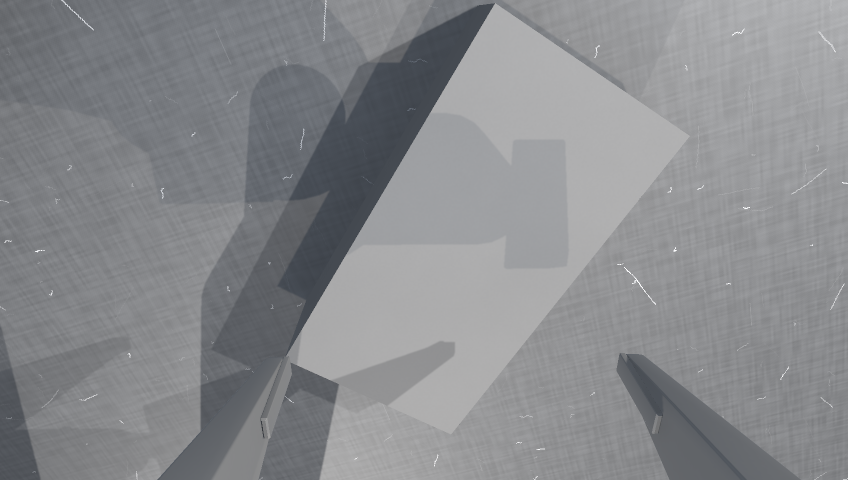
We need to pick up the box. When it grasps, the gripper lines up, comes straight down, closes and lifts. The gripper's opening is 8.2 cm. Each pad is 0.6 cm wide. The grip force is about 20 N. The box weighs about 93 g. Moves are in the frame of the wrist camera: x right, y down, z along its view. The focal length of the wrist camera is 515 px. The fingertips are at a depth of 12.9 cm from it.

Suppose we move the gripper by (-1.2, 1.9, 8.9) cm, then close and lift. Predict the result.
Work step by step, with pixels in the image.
Open fingertips: (317, 359) and (510, 357)
Their height above the table: 0.9 cm
Way in: clear.
The fingers overlap it by 3.2 cm from their tips.
They meet a corner or a slope.
That's too steep for friction to hold.
Answer: It slips out as the fingers close.

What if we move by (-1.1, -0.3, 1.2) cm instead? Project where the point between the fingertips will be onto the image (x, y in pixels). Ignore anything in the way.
(413, 342)

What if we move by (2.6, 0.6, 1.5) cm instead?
(545, 370)

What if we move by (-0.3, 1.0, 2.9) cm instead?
(438, 371)

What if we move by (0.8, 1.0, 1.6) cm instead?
(479, 383)

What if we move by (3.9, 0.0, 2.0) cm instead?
(584, 346)

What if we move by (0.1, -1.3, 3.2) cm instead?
(451, 295)
